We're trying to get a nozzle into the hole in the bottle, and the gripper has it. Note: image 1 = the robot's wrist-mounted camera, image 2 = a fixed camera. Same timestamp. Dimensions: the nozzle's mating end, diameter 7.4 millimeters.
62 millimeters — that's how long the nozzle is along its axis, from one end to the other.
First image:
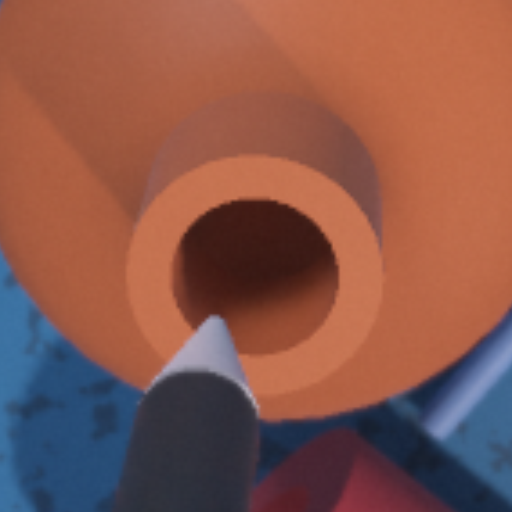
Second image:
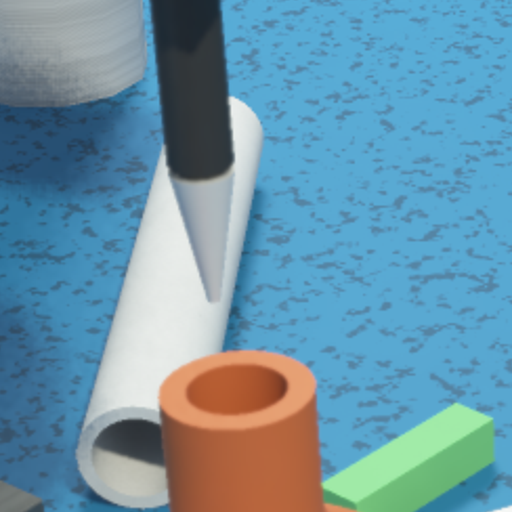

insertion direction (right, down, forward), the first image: [0.00, -0.32, 0.95]
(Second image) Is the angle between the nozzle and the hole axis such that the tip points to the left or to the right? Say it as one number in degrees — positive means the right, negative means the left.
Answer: 0
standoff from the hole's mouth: 11.1 mm
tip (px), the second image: (213, 299)
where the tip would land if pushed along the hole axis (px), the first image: (224, 271)
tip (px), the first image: (215, 326)
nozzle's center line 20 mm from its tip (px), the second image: (198, 139)
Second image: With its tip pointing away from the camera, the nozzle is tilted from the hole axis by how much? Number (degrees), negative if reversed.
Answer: 0
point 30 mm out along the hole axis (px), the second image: (216, 152)
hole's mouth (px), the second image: (237, 389)
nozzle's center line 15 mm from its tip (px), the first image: (199, 413)
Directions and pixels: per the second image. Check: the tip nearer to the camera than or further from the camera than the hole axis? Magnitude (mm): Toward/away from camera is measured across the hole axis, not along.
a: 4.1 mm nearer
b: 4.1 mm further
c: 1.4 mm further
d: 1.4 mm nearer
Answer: c
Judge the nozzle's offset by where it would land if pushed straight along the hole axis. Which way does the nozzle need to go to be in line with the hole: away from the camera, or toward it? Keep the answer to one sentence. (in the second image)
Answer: It needs to go toward the camera.
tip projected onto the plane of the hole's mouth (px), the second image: (221, 384)
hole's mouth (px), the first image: (254, 277)
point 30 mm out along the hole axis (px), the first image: (233, 446)
